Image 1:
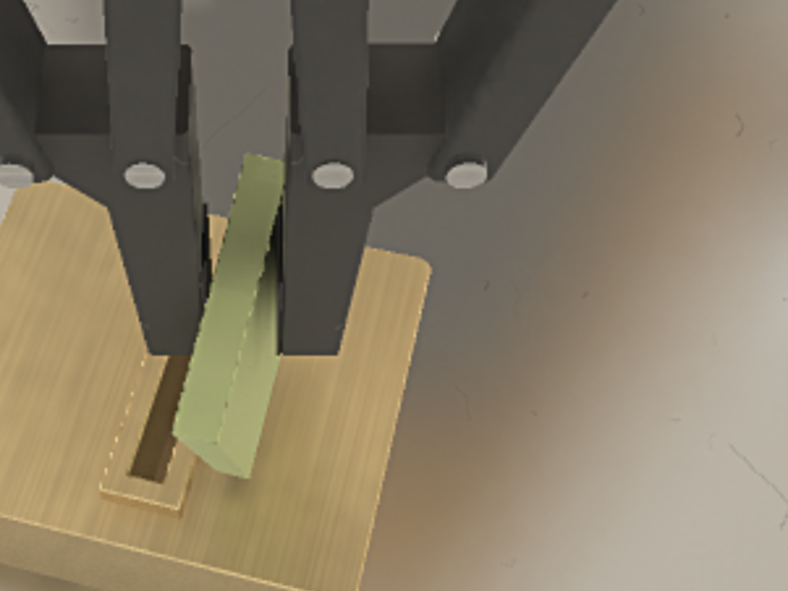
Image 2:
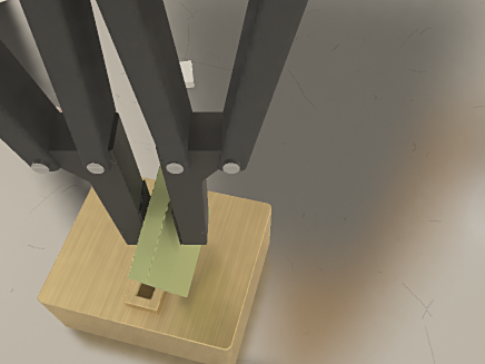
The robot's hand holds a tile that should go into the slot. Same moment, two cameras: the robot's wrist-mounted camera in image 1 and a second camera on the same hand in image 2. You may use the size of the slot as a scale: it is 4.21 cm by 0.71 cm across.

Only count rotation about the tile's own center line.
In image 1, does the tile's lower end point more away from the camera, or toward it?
Away

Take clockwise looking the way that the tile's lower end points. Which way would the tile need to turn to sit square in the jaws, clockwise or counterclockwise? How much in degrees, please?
Counterclockwise, 13.9 degrees

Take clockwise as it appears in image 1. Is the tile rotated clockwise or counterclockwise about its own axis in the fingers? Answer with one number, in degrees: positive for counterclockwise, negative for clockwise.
-13.9
